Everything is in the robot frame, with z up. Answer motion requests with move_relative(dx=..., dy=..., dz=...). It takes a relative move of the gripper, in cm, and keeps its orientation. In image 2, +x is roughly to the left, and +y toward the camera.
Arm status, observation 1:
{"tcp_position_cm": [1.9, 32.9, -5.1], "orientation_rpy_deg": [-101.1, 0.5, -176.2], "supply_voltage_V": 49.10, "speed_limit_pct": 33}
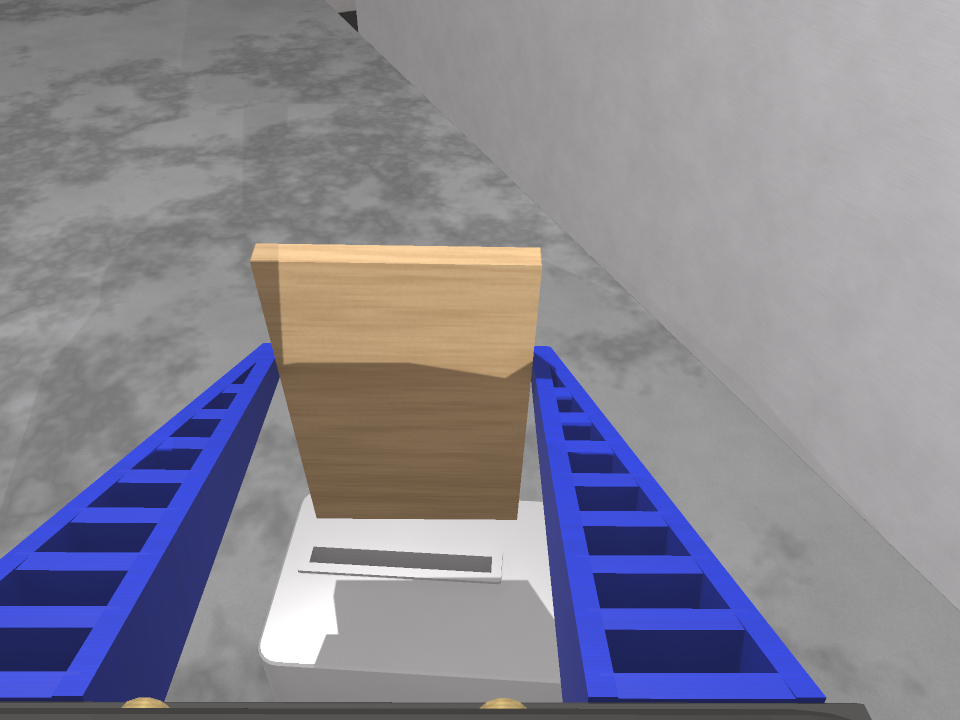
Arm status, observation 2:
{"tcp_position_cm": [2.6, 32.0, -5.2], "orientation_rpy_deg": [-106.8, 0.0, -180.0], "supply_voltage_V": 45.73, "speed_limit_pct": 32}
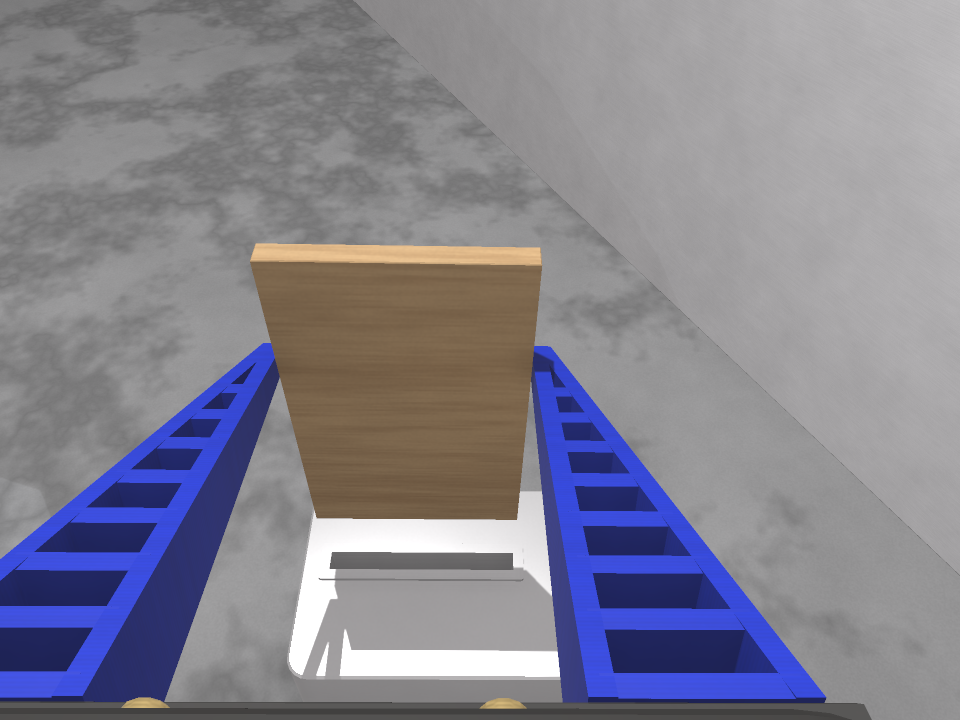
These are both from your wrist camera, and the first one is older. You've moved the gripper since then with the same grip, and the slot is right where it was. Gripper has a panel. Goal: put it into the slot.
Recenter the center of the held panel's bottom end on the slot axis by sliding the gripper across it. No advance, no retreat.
move_relative(dx=0.0, dy=0.0, dz=0.0)
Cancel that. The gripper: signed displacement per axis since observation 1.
[0.7, -0.9, -0.1]
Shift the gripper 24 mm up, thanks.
move_relative(dx=0.0, dy=0.0, dz=2.4)
